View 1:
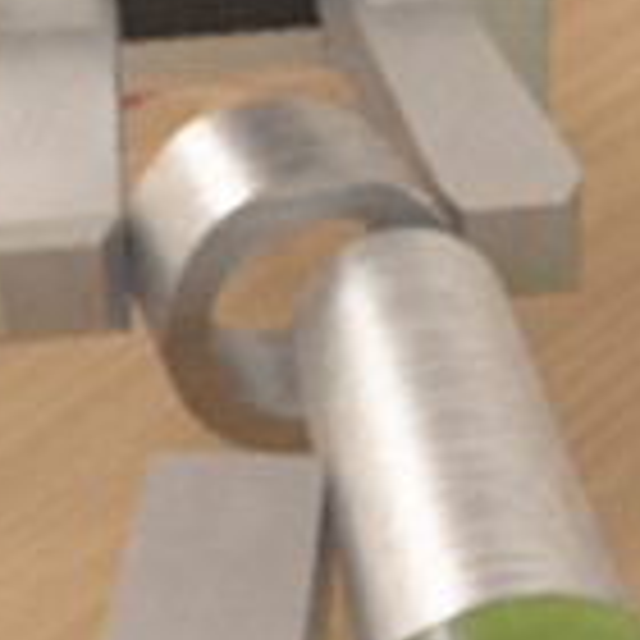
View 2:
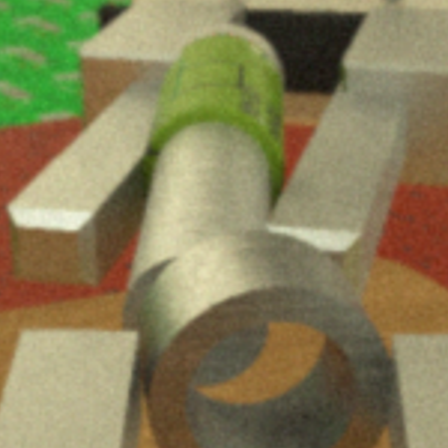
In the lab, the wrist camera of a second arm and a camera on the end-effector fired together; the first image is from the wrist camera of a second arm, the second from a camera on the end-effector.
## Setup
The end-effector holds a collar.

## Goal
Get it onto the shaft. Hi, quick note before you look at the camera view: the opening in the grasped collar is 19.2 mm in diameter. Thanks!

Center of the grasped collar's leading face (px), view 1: (319, 321)
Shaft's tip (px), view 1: (400, 325)
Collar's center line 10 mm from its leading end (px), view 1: (288, 269)
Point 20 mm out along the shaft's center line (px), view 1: (369, 220)
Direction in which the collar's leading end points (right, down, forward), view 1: [0.28, 0.52, -0.81]
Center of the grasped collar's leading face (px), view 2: (247, 334)
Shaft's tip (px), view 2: (195, 322)
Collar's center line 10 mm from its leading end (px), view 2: (261, 372)
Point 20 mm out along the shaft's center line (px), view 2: (185, 403)
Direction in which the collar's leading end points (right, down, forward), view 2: [-0.10, -0.43, 0.90]
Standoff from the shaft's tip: 2.5 mm
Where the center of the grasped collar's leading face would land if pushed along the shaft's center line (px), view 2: (248, 325)
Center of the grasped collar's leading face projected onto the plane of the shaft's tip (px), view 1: (323, 335)
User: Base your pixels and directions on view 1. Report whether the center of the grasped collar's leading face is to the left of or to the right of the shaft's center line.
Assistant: Left
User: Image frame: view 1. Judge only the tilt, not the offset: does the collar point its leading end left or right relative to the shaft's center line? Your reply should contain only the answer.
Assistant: Right
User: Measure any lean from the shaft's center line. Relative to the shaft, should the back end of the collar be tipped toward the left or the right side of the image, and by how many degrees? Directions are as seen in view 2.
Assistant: Toward the left side, 10 degrees
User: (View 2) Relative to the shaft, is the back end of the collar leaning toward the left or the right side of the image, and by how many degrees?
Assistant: Toward the right side, 10 degrees
